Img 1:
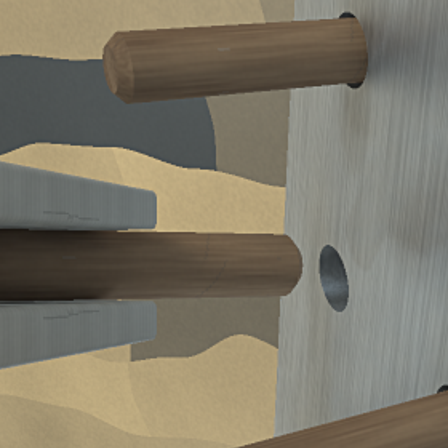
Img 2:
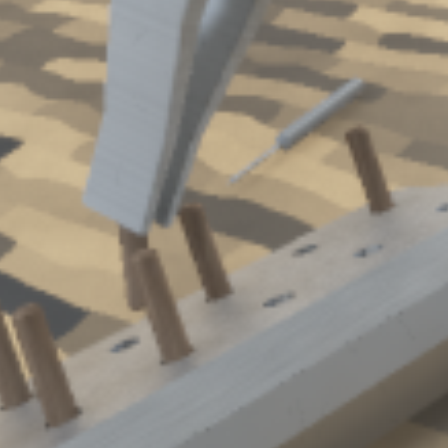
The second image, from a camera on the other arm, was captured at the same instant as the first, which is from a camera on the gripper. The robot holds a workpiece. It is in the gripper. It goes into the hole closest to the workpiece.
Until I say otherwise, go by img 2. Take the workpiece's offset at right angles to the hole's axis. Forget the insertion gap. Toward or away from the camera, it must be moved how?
Away from the camera
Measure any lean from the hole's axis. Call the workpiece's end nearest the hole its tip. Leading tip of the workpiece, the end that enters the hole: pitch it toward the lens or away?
Away
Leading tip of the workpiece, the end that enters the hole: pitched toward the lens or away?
Toward the lens
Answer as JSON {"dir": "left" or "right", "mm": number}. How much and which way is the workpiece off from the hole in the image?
{"dir": "right", "mm": 7.8}
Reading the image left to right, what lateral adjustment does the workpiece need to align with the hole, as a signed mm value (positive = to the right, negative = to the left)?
-7.8 mm
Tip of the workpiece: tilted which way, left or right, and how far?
13° to the left
